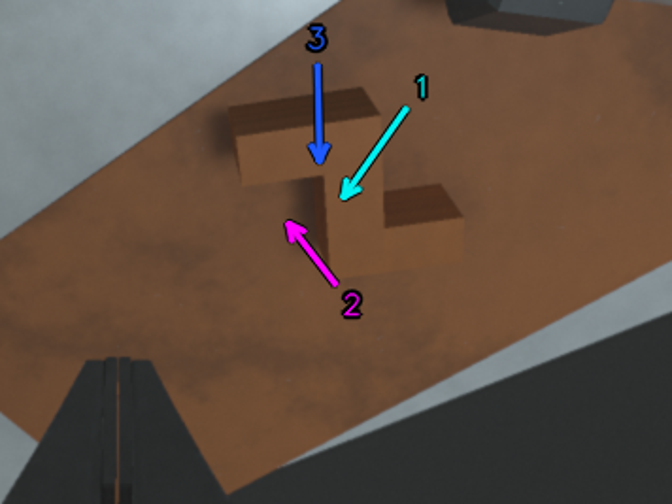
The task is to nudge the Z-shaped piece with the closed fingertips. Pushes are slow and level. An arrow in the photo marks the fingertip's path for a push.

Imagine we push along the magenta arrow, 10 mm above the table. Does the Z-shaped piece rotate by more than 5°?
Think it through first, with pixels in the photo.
The push goes from [335, 283] to [288, 223].
In the photo, it goes mostly up.
The center of mass is at [346, 184].
The push's line passes left of the center of mass.
Pushing up, left of the center of mass, turns it clockwise.
Answer: Yes
